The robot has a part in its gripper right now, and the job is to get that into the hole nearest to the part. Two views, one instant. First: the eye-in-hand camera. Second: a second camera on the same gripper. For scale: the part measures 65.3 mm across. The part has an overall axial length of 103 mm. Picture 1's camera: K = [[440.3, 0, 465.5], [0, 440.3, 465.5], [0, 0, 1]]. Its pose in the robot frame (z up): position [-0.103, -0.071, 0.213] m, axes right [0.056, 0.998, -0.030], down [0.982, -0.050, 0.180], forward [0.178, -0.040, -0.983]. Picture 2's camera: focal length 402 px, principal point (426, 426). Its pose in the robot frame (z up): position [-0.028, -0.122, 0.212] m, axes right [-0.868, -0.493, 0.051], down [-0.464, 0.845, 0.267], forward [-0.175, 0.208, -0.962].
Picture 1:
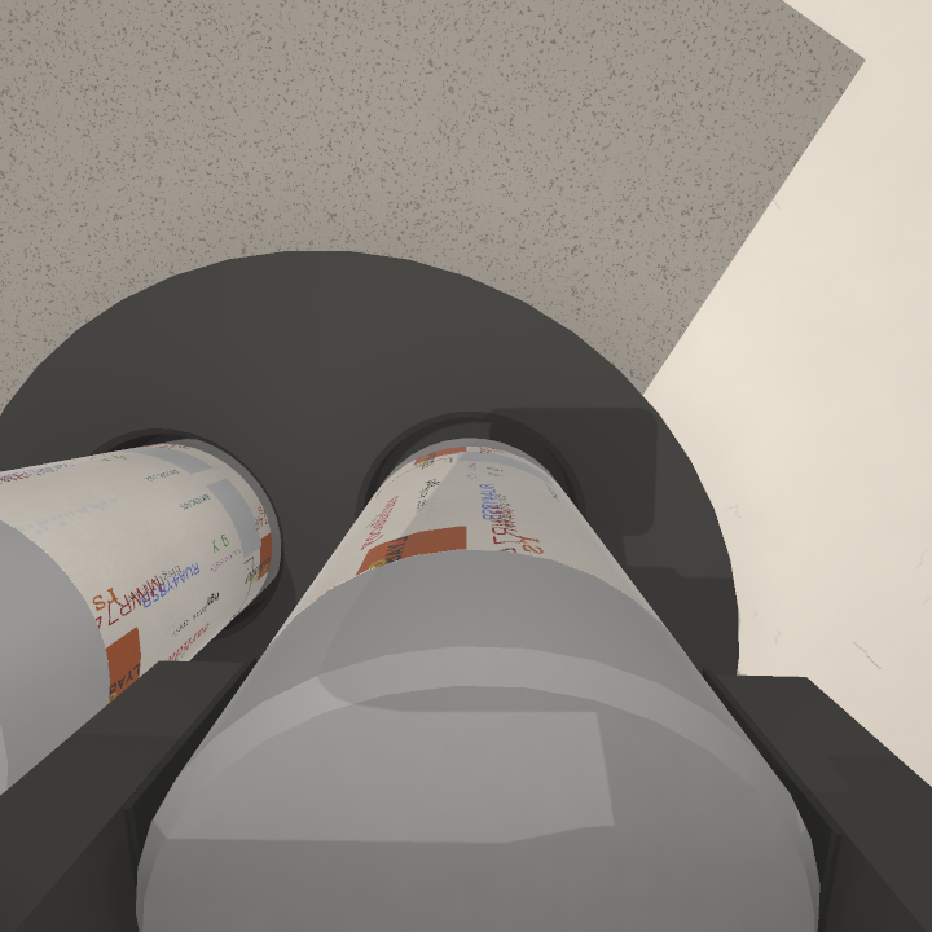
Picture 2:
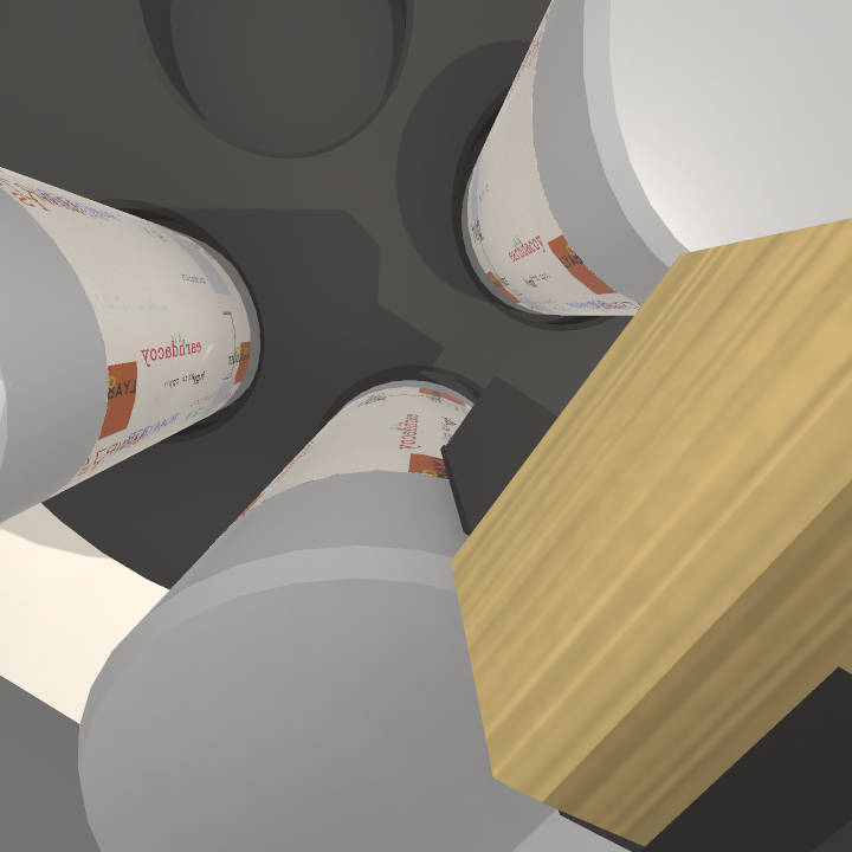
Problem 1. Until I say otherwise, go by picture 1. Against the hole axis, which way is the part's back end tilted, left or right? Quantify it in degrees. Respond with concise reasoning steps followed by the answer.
Leading end at (470, 537)
50 mm back along its center line: (471, 630)
If it were straight, that would be at (464, 619)
The difference has a component of 7.4 px right
At about 4.8 px/mm, that's 7.4 / 4.8 = 1.5 mm
Its back end leans asin(1.5 / 50) = 2° that way, so its leading end points left
Final answer: Right, 2°

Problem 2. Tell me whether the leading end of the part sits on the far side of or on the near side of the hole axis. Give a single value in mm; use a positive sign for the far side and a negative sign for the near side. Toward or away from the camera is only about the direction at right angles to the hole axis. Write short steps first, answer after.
Picture 1: leading end at (470, 537), hole at (470, 528)
Picture 2: leading end at (411, 470), hole at (415, 470)
Let g be the gap along the axis, d the offset away from picture 1's camera, and s the offset to the right in picture 1
s ≈ 0.2 mm
In picture 1 it looks 3.1 mm out along the axis: 0.32 g + 0.95 d = 3.1
In picture 2 it looks 0.2 mm out along the axis: 0.37 g - 0.59 d + 0.71 s = 0.2
Solving: g = 3.5 mm, d = 2.1 mm
Final answer: 2.1

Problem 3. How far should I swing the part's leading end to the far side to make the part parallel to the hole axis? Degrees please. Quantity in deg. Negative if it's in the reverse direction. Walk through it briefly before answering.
Leading end at (470, 537)
50 mm back along its center line: (471, 630)
If it were straight, that would be at (464, 619)
The difference has a component of 10.9 px to the far side
At about 4.41 px/mm, that's 10.9 / 4.41 = 2.5 mm
Its back end leans asin(2.5 / 50) = 3° that way, so its leading end points to the near side
Final answer: 3

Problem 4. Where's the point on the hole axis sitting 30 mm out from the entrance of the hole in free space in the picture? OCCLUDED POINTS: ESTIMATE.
(467, 565)

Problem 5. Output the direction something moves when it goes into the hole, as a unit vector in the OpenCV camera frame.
[0.03, -0.18, 0.98]

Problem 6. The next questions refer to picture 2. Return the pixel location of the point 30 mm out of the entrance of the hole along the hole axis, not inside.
(418, 508)

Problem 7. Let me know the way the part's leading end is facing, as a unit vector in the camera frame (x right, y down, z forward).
[0.01, -0.26, 0.96]

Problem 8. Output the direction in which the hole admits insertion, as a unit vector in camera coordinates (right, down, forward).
[-0.05, -0.27, 0.96]

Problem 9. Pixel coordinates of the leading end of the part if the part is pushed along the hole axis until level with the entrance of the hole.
(411, 467)

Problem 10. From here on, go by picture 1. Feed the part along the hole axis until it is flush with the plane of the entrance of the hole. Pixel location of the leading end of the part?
(470, 534)
